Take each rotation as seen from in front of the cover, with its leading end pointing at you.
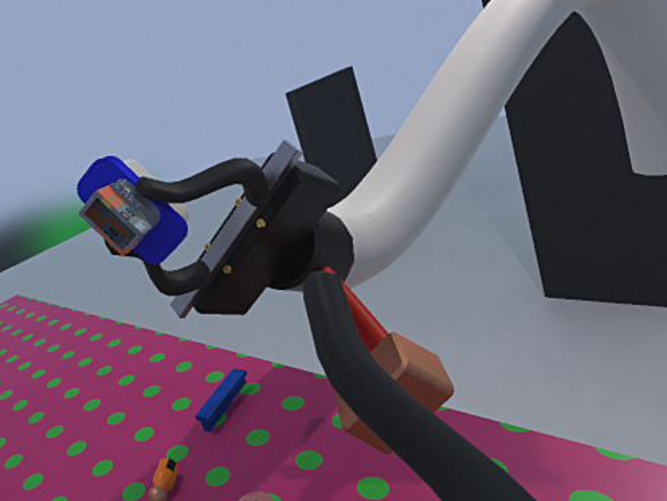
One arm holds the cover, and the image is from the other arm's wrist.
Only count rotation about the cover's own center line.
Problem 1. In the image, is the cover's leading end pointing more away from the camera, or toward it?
Toward

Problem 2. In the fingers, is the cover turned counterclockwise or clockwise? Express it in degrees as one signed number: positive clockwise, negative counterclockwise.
+9.5

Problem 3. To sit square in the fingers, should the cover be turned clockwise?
No
